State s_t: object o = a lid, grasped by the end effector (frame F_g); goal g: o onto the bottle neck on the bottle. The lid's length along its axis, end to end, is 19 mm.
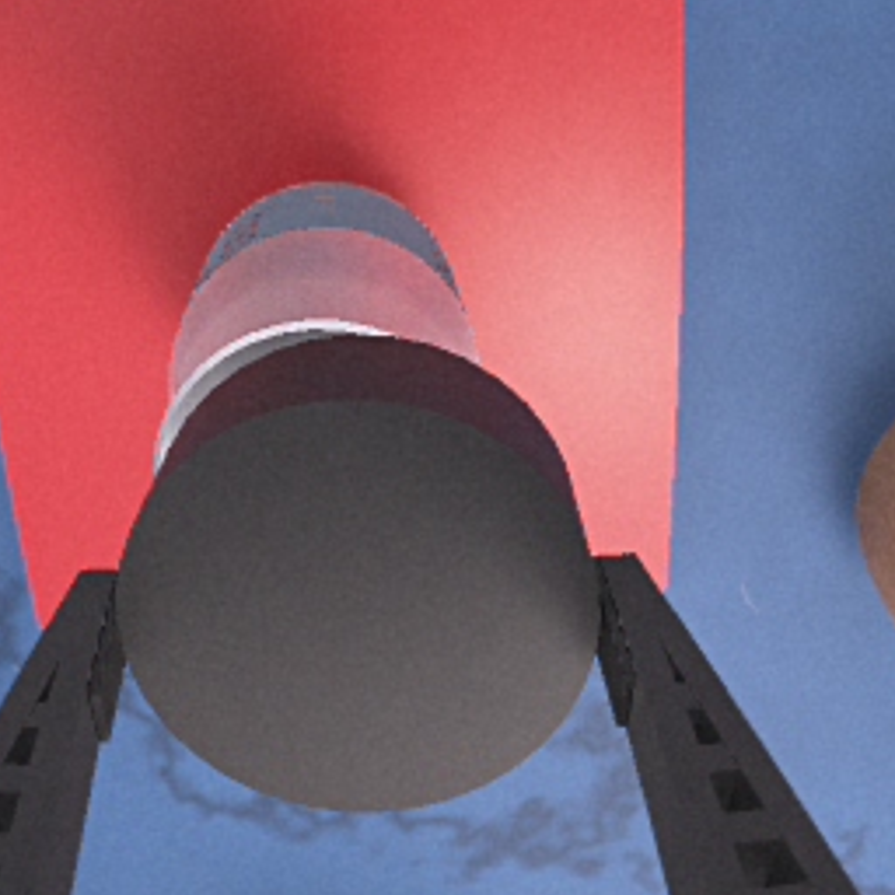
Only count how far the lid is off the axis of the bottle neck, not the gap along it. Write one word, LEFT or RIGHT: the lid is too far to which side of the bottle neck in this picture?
RIGHT

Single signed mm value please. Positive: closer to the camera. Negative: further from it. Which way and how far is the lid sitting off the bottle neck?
1.7

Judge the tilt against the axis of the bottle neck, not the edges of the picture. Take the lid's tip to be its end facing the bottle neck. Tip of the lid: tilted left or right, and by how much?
Right by 3.6°
